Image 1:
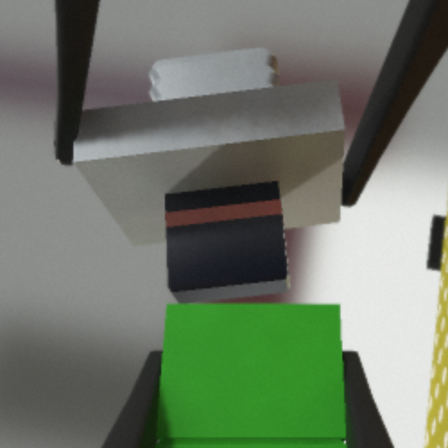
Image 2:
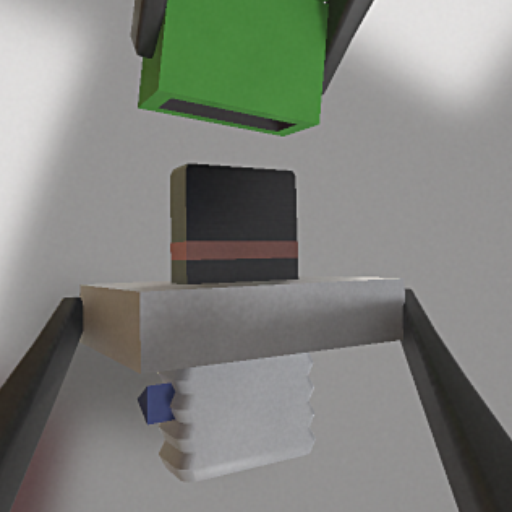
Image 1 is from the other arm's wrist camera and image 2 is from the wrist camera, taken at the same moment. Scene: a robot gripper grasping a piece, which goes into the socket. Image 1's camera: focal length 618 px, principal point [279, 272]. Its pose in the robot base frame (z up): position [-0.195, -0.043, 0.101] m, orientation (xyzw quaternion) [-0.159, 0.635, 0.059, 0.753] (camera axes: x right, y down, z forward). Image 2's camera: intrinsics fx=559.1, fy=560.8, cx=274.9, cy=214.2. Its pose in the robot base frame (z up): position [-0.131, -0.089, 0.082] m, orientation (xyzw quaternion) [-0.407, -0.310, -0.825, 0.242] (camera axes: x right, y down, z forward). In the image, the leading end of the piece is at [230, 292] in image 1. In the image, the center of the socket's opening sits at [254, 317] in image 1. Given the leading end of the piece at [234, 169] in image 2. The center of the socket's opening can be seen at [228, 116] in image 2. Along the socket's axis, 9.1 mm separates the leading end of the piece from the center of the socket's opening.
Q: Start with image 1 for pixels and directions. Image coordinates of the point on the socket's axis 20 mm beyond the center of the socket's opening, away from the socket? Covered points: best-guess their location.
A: [256, 230]

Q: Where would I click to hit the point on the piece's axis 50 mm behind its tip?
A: [217, 105]

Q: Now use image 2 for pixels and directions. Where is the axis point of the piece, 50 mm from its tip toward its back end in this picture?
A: [238, 404]

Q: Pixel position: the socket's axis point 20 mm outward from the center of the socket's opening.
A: [220, 215]

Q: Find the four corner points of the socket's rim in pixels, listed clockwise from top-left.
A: [157, 108], [170, 97], [297, 124], [277, 131]

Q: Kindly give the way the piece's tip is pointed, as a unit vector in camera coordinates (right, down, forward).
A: [-0.02, -1.00, 0.08]

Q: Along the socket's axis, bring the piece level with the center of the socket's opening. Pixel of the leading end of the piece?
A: [238, 128]

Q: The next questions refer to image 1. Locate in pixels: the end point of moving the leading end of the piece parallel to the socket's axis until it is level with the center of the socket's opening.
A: [229, 331]

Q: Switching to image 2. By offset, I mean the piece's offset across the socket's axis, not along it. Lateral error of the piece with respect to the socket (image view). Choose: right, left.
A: Right

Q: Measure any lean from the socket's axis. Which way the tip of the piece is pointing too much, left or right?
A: It points too much to the left.

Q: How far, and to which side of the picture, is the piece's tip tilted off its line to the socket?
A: 6° to the left

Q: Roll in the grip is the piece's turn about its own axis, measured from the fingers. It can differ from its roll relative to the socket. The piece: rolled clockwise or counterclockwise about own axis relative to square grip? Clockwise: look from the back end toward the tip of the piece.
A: clockwise

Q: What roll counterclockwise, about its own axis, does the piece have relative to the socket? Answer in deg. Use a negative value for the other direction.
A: -4

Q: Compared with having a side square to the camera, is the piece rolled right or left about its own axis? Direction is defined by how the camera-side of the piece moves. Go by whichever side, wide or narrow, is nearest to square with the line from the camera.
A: right

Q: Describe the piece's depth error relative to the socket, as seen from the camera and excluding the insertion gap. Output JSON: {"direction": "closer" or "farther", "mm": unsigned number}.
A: {"direction": "farther", "mm": 10.3}

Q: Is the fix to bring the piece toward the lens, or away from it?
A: Toward the lens, 10.3 mm.

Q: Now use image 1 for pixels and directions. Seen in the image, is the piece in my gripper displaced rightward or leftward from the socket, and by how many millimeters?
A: Leftward, 5.2 mm

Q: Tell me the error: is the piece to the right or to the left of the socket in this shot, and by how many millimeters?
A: To the left, 5.2 millimeters

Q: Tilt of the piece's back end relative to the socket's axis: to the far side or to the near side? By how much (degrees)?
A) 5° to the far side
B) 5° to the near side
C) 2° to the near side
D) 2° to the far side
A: C
